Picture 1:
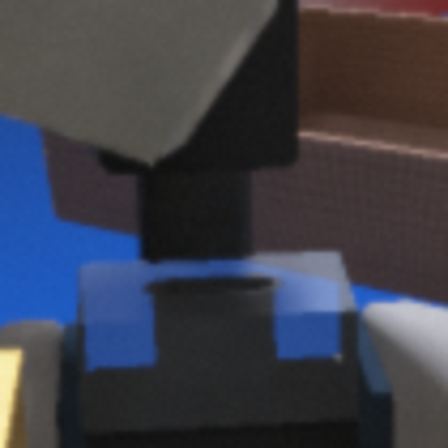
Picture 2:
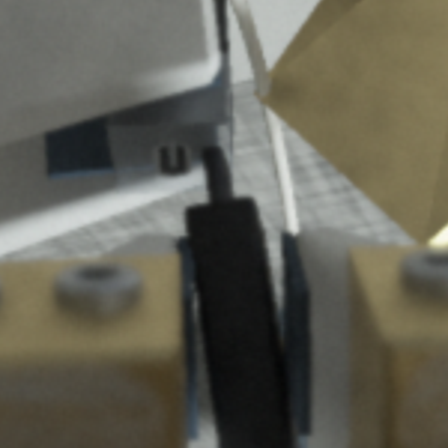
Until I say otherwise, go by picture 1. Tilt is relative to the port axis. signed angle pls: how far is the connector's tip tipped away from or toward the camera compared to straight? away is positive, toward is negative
-6°
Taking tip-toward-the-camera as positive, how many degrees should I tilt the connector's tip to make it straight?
-6 degrees
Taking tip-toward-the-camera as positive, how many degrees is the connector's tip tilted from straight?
6 degrees
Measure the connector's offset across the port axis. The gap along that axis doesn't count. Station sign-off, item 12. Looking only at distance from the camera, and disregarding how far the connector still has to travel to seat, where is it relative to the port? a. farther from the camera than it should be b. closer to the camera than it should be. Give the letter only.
a
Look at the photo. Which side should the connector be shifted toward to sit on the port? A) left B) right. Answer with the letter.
B
